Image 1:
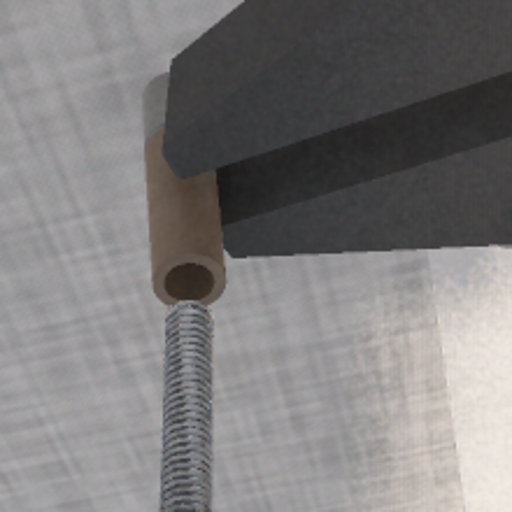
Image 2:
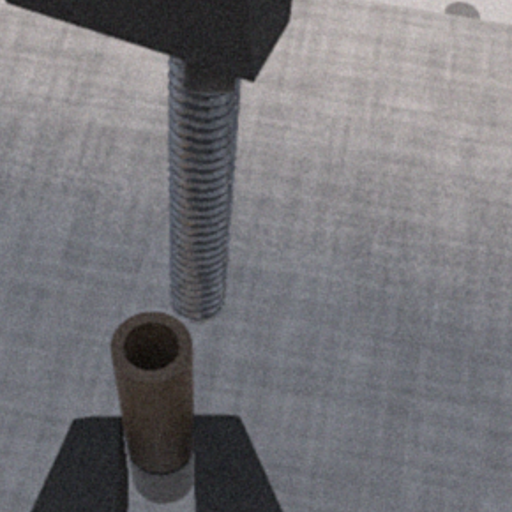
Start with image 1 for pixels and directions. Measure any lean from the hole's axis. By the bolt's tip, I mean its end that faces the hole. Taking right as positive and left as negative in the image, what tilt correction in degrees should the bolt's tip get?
-4°

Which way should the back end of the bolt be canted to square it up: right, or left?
It should be canted right.

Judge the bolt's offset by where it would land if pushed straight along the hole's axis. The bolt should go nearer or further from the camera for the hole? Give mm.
Further, 4.9 mm.

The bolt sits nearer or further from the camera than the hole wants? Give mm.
Nearer, 4.9 mm.

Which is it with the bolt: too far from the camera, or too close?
Too close to the camera, 4.9 mm.
